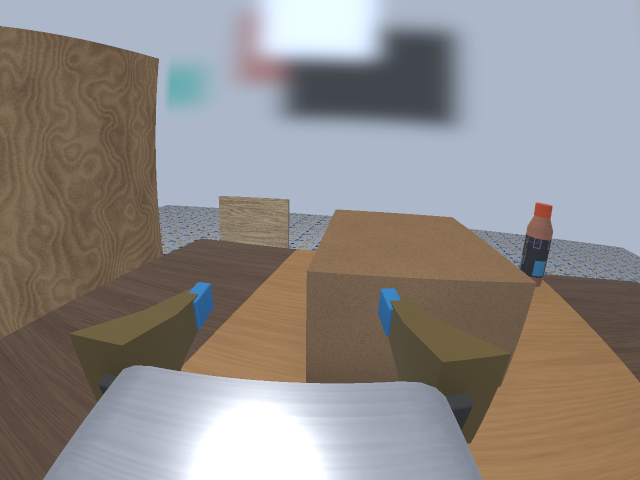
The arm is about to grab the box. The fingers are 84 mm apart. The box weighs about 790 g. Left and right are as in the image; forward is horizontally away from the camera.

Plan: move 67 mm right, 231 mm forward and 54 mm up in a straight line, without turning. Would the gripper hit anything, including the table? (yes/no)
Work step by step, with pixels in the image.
Path of the gripper's tip: (294, 300) to (366, 169)
Height above the table: 94 mm to 148 mm
Nothing is in the way.
Answer: no
